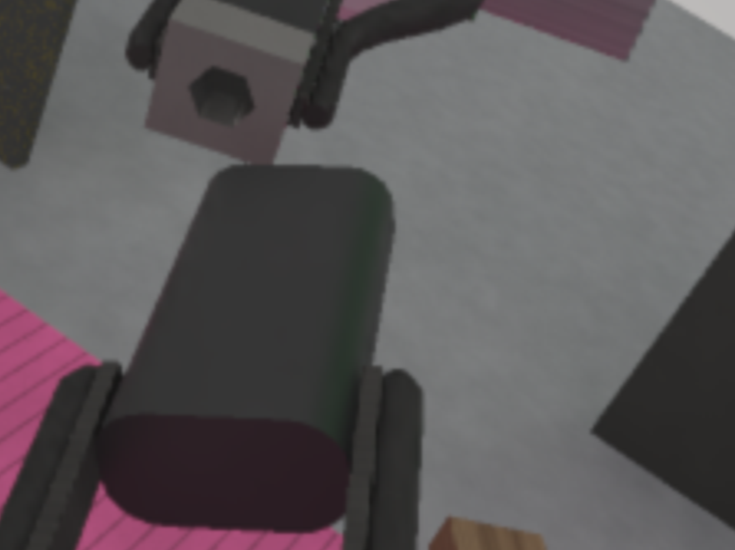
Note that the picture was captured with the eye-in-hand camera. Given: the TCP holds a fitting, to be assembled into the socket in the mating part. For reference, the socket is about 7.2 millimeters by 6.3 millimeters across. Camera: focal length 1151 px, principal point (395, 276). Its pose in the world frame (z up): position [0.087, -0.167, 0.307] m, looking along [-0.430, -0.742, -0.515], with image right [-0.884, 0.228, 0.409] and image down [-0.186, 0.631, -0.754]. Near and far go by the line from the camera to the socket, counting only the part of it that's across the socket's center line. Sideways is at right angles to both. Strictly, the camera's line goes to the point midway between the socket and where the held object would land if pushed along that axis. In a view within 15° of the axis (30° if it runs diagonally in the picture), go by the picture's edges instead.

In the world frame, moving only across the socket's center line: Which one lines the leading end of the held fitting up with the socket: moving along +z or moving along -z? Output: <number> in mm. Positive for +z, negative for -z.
1.5

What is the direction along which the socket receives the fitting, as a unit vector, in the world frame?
[-0.32, -0.95, 0.05]

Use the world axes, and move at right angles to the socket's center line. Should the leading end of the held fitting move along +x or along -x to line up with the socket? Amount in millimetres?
10.9 mm +x

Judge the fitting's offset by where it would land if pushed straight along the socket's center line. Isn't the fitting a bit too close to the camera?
No

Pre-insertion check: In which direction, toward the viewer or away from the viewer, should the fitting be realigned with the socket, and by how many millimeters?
Toward the viewer, 2.0 mm

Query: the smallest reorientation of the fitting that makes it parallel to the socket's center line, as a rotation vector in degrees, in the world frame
[0, 0, 0]

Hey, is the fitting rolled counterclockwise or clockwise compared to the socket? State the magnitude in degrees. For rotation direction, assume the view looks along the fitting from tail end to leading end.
20.0° counterclockwise

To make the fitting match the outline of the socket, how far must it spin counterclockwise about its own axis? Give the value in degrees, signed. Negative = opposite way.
-20.0

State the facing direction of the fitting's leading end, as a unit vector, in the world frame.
[-0.32, -0.95, 0.05]
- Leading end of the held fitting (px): (310, 181)
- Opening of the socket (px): (221, 97)
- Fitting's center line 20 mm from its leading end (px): (276, 296)
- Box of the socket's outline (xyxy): [189, 66, 254, 126]
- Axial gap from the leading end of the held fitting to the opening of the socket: 6.0 mm
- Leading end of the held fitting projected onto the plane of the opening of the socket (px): (318, 153)
